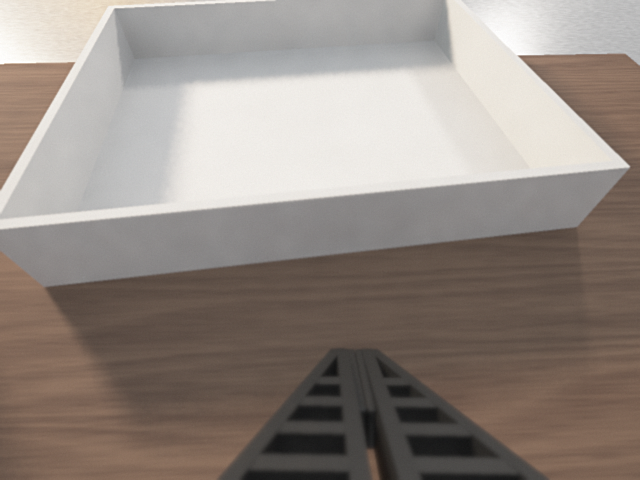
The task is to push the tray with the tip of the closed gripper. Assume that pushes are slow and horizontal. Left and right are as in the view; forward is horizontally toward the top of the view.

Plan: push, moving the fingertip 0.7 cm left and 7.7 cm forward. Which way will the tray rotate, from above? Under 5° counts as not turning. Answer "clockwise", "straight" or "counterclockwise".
straight

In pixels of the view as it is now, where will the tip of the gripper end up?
(326, 185)
